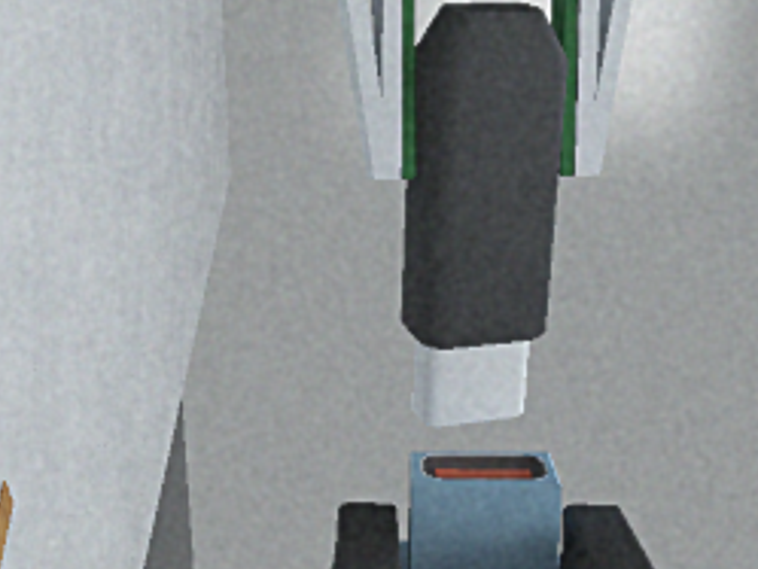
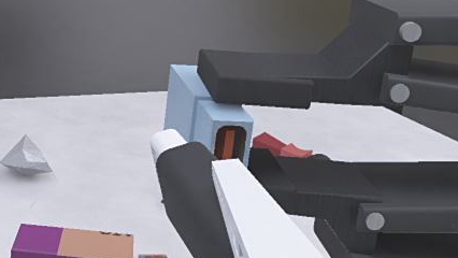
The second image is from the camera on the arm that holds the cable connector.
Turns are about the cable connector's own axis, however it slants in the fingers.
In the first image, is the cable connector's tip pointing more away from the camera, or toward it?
away

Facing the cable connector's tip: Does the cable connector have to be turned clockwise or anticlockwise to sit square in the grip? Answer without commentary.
anticlockwise

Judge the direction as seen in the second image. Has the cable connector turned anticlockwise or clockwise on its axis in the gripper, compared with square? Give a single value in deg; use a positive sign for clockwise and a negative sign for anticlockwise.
-7
